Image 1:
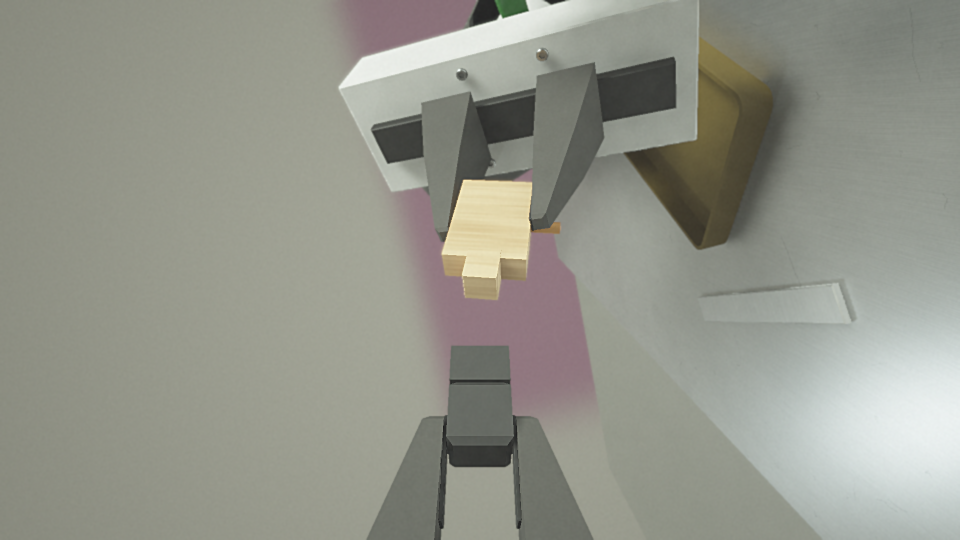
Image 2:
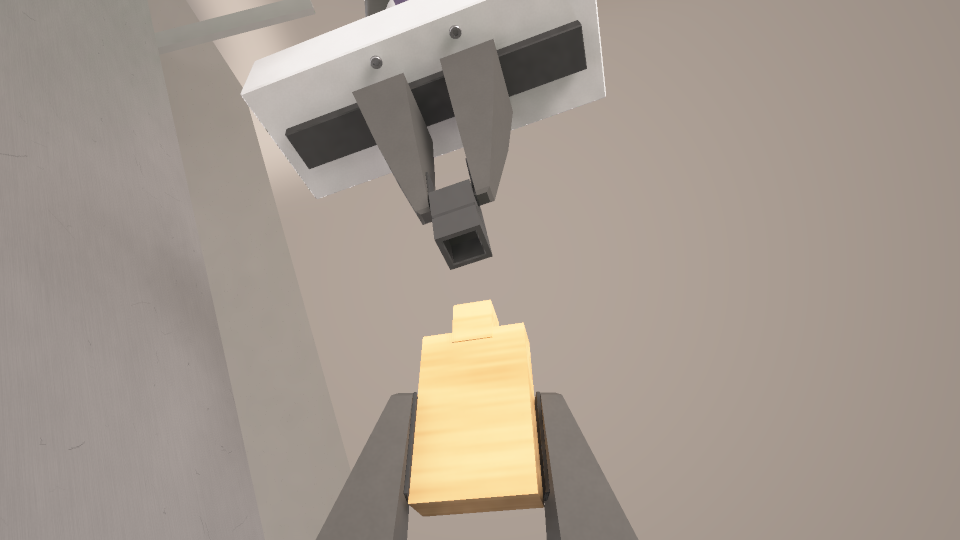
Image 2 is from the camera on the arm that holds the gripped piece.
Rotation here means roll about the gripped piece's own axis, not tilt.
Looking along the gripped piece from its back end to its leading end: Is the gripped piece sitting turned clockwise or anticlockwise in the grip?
anticlockwise
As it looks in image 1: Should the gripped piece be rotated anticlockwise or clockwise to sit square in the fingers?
anticlockwise
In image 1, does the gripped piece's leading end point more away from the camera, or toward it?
toward
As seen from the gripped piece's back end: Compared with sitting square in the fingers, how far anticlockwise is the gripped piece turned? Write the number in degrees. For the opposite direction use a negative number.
14
